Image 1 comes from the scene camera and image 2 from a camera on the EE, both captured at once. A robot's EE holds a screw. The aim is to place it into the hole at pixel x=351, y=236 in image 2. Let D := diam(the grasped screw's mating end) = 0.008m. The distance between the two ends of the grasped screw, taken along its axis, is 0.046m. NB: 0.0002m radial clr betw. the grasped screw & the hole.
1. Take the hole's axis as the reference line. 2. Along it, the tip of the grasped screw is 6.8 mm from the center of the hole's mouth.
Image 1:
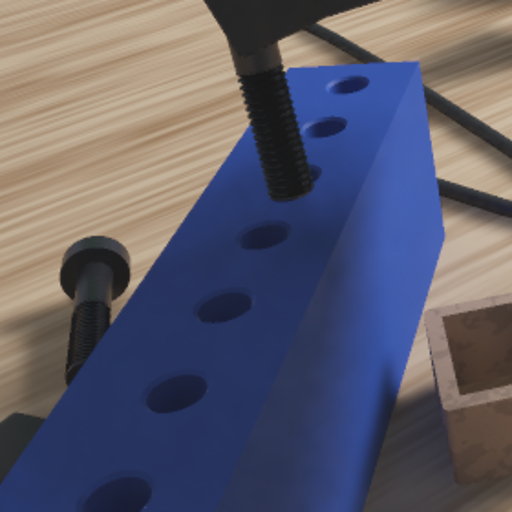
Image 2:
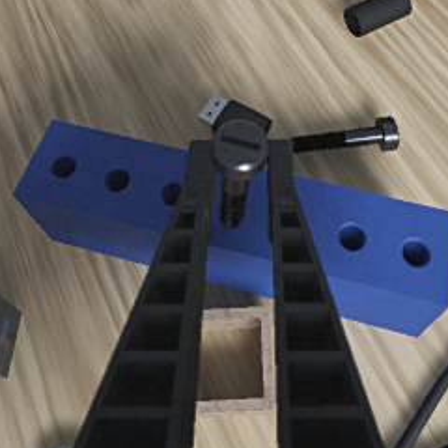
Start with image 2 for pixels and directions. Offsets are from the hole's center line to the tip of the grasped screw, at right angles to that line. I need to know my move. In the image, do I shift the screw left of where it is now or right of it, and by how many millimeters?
Right of it, 39 mm
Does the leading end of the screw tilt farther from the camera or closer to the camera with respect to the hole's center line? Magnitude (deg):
4° closer
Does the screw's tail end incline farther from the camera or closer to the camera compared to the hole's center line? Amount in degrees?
4° farther
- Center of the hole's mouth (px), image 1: (324, 127)
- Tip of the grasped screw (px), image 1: (292, 192)
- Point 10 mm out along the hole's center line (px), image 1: (315, 82)
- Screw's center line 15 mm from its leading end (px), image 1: (271, 111)
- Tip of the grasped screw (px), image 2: (231, 217)
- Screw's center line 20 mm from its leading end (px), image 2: (235, 188)
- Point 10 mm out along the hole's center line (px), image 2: (355, 225)
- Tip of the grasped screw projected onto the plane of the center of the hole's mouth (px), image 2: (232, 225)
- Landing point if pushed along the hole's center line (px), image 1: (299, 226)
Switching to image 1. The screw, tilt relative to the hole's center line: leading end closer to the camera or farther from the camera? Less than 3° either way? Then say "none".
Closer
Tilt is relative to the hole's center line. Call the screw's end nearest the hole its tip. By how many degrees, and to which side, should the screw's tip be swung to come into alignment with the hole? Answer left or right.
3 degrees, left
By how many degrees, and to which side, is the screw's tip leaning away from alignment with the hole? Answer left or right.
3 degrees, right
